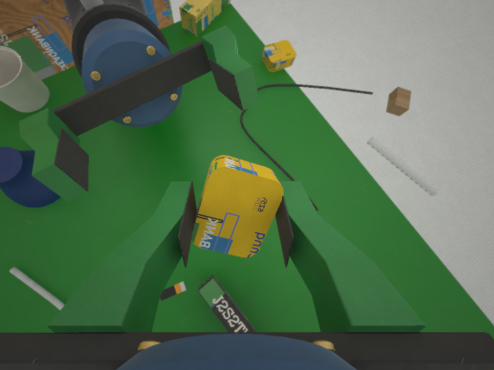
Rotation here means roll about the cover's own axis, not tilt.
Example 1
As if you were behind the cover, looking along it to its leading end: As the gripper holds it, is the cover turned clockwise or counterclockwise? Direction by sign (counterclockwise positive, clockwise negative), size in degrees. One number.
-18
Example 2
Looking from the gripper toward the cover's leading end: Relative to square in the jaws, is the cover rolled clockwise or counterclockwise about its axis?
Clockwise
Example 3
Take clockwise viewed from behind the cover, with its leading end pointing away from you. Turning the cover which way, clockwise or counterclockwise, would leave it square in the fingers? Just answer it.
Counterclockwise
